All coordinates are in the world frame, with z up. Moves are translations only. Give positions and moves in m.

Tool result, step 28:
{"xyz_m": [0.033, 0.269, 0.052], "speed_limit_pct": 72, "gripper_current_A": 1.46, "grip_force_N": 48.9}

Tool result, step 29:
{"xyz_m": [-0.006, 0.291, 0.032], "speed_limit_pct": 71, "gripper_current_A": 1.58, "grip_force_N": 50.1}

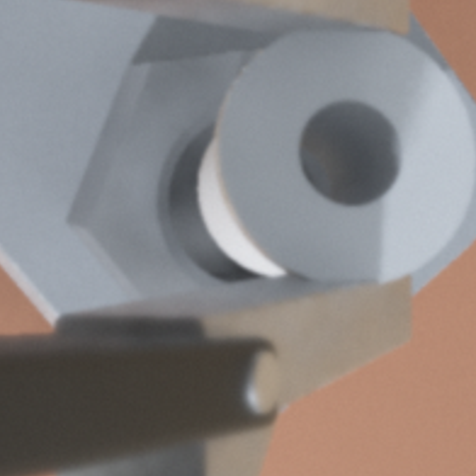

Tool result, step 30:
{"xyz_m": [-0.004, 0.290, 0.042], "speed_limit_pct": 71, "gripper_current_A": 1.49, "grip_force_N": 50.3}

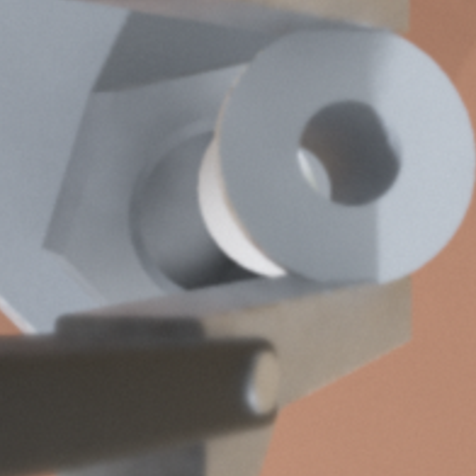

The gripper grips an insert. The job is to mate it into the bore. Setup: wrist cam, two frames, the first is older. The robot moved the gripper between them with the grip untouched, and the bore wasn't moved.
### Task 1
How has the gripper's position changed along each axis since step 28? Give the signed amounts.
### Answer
[-0.037, 0.021, -0.010]

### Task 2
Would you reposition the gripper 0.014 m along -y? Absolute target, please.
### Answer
[-0.004, 0.276, 0.042]
